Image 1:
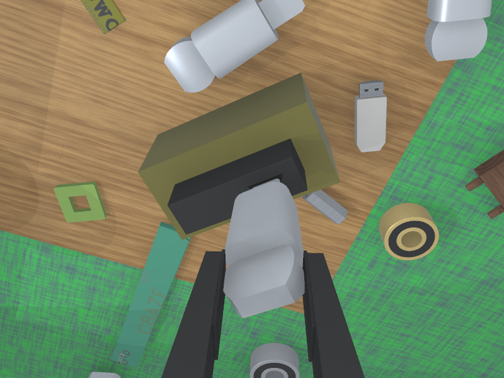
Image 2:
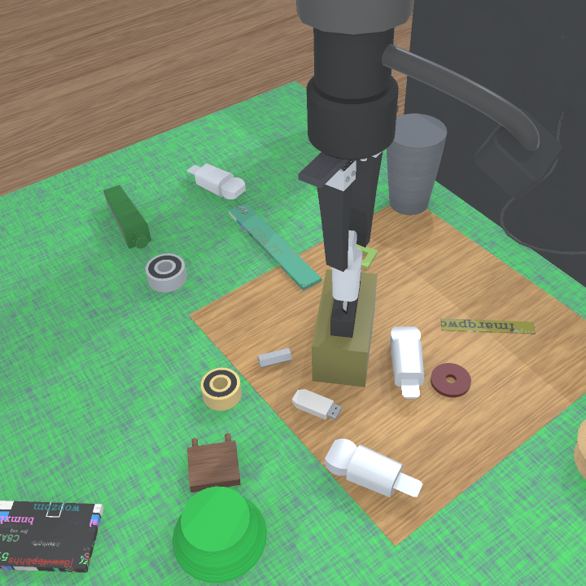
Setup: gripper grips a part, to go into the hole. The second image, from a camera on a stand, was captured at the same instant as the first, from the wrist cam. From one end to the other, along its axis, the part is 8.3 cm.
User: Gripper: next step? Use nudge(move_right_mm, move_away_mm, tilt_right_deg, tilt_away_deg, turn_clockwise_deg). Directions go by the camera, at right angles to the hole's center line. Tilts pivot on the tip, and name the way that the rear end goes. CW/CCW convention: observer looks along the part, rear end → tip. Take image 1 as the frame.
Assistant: nudge(0.5, -0.4, 0, 0, 0)
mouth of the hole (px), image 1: (267, 184)
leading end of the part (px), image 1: (266, 184)
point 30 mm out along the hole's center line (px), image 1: (266, 217)
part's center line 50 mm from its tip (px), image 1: (264, 244)
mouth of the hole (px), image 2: (345, 306)
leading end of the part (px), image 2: (345, 305)
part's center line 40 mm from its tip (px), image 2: (346, 274)
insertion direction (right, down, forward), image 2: [0.03, 0.69, 0.72]
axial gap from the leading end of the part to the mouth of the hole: 0.2 mm
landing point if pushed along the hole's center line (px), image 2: (345, 306)
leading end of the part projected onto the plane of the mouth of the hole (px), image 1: (266, 184)
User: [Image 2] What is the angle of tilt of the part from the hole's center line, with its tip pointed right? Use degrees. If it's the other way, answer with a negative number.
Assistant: 0
